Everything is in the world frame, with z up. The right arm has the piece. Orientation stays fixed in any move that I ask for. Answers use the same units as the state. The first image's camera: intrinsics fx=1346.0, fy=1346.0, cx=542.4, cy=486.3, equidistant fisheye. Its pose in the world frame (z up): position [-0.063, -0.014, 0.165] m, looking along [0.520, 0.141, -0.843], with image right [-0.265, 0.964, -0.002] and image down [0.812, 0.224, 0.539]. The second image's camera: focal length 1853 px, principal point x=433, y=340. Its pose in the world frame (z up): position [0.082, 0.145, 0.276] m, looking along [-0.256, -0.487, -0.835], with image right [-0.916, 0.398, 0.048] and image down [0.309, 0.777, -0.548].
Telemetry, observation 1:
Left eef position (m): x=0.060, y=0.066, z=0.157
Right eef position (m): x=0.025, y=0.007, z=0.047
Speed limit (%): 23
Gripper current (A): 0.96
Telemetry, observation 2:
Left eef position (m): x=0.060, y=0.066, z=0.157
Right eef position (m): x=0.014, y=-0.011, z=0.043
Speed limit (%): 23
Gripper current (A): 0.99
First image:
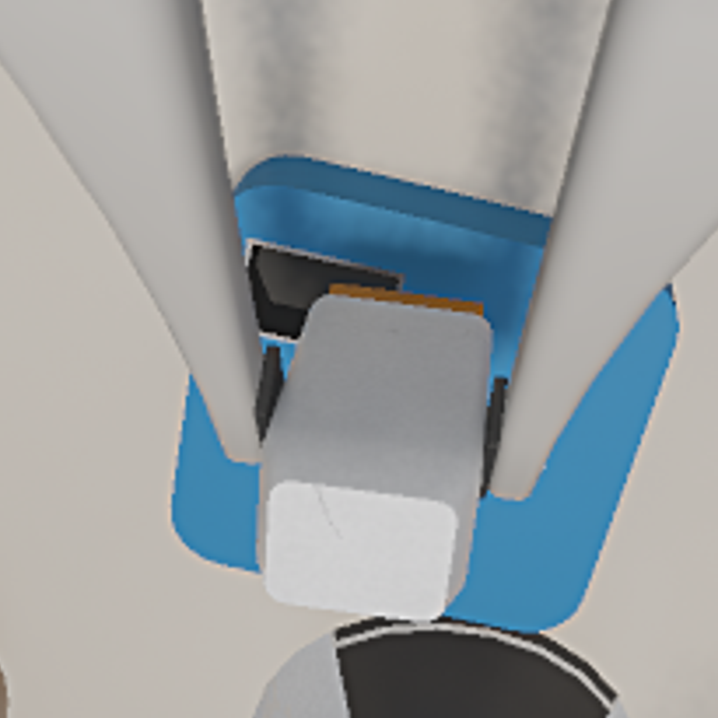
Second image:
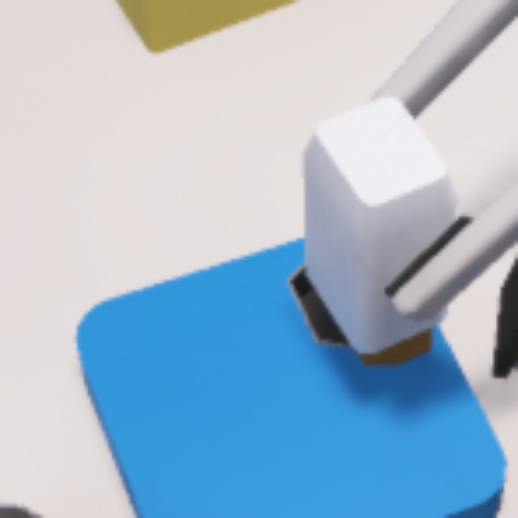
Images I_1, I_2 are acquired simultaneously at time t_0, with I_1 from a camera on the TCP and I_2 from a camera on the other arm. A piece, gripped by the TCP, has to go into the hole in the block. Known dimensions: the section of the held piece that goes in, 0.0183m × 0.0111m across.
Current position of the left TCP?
x=0.060, y=0.066, z=0.157
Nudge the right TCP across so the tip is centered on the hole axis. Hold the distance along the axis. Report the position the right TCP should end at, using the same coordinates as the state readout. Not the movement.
x=0.016, y=-0.022, z=0.043
